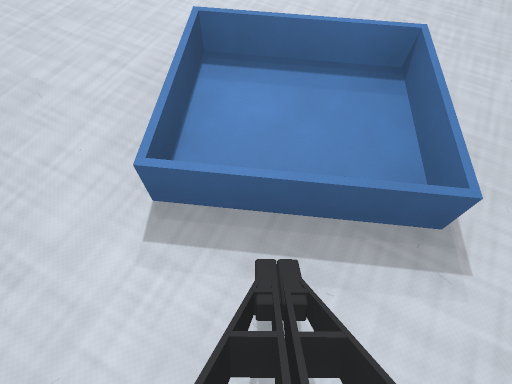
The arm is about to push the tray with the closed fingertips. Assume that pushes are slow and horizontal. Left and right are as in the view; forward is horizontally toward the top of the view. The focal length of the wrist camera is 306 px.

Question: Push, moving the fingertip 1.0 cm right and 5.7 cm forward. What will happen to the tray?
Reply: It slides along with almost no turn.

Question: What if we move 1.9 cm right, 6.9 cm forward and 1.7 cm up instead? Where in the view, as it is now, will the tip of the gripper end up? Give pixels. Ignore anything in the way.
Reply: (315, 107)

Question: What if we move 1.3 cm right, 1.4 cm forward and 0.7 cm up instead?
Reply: (310, 226)
